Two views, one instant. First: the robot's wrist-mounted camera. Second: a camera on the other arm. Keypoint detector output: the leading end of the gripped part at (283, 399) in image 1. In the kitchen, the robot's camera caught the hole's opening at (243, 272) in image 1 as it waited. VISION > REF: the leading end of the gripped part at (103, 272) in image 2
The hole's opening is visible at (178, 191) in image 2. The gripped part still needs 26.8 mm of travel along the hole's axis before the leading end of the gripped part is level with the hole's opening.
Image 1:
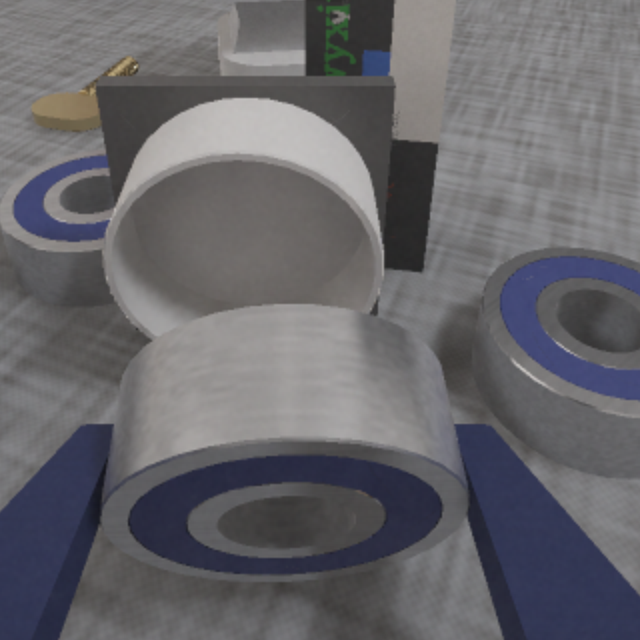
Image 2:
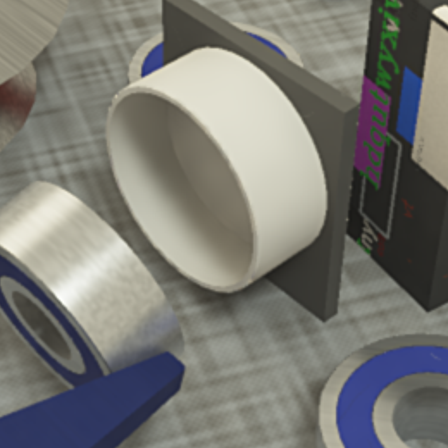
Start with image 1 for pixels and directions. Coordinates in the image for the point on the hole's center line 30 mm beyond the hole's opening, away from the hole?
(228, 413)
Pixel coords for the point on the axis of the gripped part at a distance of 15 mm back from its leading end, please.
(286, 508)
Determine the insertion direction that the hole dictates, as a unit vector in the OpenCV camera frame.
[0.00, -0.51, 0.86]
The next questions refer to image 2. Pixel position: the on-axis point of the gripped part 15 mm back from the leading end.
(48, 319)
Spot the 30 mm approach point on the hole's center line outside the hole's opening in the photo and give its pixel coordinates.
(67, 256)
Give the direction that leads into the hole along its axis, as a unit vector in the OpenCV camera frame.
[0.77, -0.44, 0.46]
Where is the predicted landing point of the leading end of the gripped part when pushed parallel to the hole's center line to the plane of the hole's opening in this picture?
(201, 211)
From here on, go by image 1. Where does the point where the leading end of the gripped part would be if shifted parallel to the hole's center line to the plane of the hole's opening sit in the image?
(286, 276)
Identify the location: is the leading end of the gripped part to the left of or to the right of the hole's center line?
Right
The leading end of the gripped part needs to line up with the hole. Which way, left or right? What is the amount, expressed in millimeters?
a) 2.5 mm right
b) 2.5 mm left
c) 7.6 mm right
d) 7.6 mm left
d
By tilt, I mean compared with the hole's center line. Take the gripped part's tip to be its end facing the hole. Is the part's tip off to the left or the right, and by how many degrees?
The left, 3°
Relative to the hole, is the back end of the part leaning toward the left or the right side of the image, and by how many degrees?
Toward the right side, 3 degrees
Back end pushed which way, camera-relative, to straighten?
Toward the camera.
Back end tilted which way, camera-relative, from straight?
Away from the camera.
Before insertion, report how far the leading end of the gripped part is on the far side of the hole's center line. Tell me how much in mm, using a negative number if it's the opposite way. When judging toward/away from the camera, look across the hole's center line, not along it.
0.2
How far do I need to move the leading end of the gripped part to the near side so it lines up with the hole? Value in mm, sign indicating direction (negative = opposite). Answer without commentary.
0.2
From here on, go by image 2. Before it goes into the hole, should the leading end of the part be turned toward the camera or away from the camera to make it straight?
away
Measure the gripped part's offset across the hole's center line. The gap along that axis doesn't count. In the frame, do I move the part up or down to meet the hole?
up
